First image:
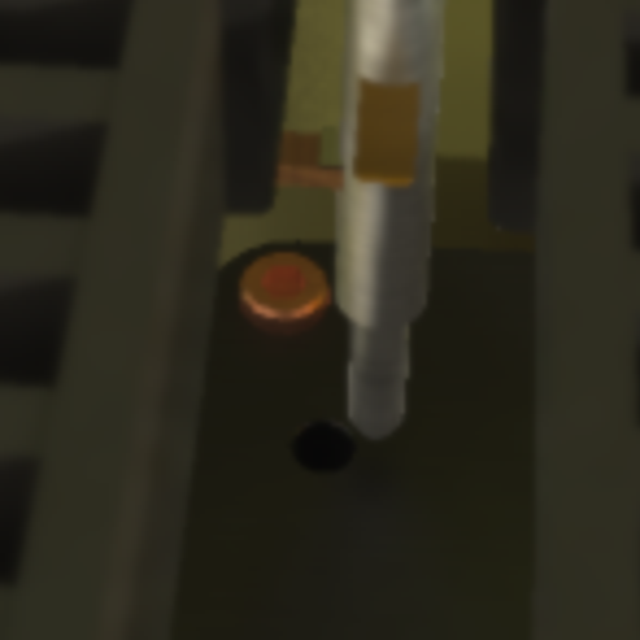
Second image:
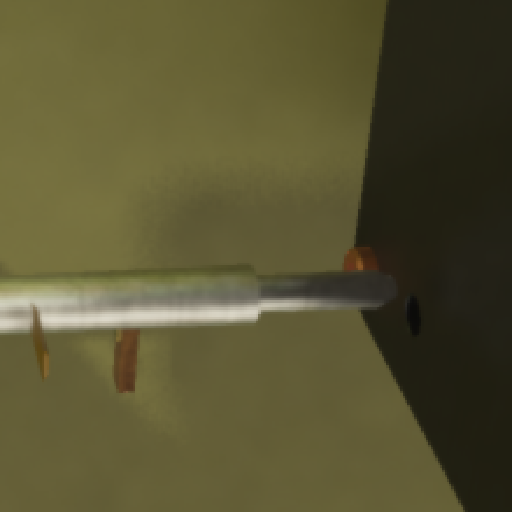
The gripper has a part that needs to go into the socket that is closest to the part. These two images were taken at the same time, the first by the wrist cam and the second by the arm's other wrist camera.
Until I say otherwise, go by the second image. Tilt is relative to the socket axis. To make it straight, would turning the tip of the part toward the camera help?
Yes

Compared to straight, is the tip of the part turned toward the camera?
No

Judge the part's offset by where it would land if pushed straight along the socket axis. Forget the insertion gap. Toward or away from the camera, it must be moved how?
Away from the camera

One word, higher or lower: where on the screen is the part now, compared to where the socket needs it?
higher

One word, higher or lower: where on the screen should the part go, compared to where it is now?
lower
